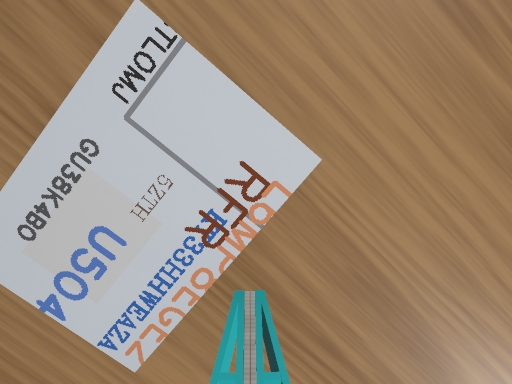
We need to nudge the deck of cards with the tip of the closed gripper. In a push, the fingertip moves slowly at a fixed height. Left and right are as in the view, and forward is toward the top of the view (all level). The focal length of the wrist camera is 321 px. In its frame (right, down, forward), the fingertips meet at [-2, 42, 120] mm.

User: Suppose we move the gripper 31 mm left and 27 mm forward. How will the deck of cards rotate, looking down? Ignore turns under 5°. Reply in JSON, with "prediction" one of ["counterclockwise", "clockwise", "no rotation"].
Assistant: {"prediction": "clockwise"}
